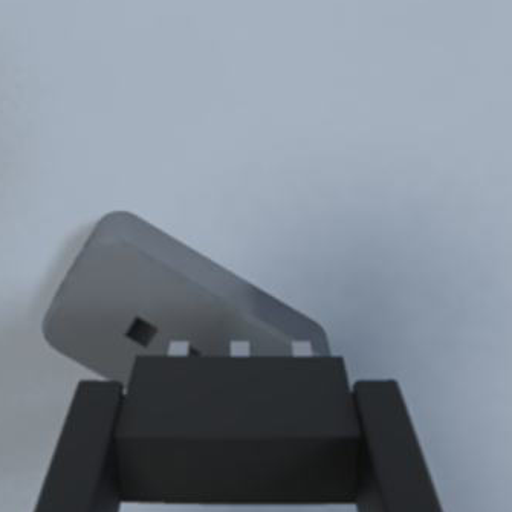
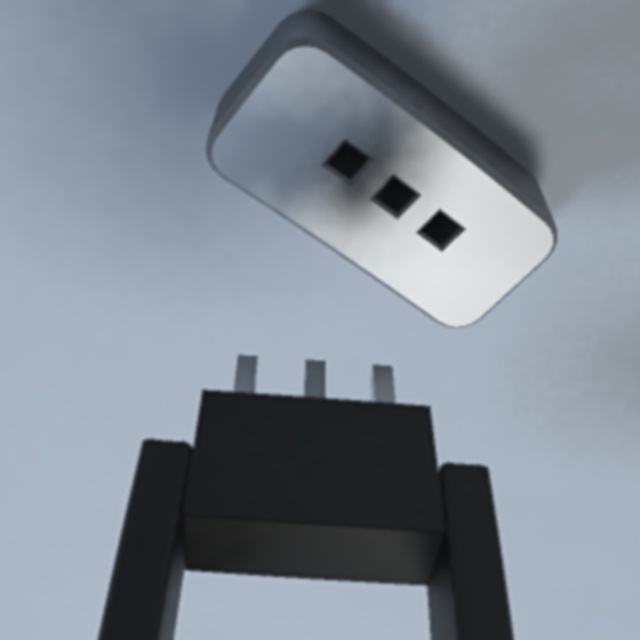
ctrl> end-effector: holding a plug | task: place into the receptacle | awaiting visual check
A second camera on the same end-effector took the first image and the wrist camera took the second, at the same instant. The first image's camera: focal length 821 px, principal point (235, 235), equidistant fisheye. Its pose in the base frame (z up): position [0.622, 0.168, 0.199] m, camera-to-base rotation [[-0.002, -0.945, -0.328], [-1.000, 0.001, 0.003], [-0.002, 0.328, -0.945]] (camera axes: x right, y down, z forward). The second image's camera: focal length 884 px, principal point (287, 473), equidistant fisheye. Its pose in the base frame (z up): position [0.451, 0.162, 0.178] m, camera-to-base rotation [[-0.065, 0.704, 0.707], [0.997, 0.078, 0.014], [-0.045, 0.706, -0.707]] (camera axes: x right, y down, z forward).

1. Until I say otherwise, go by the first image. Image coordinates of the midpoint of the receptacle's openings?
(183, 358)
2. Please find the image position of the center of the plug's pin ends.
(240, 349)
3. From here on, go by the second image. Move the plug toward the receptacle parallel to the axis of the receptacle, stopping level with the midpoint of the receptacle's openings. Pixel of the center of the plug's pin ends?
(318, 271)
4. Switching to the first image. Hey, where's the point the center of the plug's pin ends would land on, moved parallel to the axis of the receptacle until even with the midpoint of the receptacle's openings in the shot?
(239, 286)
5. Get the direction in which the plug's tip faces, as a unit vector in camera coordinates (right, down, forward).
[0.02, -0.32, 0.95]
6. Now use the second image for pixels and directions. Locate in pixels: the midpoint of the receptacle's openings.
(395, 197)
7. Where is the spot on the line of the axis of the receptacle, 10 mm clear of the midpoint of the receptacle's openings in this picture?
(398, 221)
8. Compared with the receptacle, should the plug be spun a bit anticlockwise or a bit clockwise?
clockwise
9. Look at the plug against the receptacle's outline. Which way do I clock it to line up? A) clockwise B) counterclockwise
A
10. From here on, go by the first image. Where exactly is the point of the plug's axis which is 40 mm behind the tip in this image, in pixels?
(237, 463)
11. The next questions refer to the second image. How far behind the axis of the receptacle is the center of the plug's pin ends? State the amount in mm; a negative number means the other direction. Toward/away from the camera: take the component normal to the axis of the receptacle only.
+16.9
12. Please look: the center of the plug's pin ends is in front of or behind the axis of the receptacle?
behind
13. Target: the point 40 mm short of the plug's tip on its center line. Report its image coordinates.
(311, 540)
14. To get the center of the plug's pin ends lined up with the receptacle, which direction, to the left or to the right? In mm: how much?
right, 16.2 mm
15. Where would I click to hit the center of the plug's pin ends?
(314, 367)
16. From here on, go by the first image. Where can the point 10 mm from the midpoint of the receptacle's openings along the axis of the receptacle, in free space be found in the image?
(181, 377)
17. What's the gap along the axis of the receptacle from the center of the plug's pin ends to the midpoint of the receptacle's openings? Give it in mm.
32.6 mm
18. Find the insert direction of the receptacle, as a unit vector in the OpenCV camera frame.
[0.00, -0.33, 0.94]
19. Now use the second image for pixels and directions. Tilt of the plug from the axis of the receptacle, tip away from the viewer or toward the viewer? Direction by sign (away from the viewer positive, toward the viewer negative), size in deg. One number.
-1
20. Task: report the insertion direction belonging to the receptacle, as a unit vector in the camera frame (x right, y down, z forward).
[0.05, -0.71, 0.71]
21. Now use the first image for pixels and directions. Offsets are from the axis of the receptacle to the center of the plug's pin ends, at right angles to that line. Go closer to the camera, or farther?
Farther.
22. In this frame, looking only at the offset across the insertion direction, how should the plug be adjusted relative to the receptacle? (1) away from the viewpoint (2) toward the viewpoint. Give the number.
1
